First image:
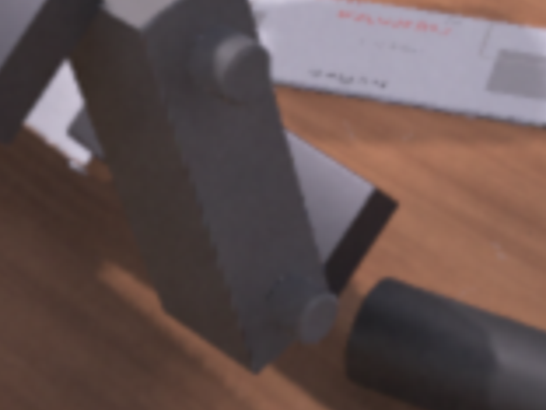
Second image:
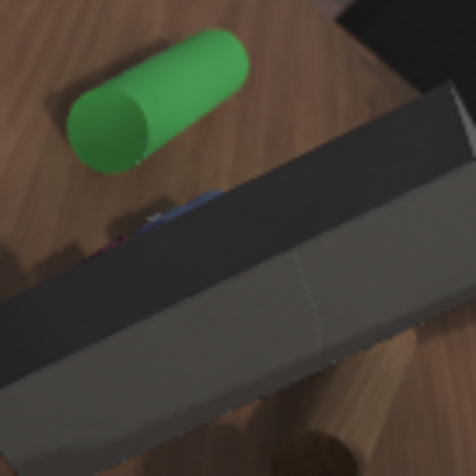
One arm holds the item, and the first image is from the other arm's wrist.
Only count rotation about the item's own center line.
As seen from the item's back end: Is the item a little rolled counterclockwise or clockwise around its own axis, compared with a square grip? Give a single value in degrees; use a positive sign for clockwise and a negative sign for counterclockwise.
-28
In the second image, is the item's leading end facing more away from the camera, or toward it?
away
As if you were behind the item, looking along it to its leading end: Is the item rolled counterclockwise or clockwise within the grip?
counterclockwise
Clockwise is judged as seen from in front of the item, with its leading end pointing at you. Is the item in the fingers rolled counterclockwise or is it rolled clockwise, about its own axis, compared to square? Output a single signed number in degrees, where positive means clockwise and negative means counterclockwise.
28
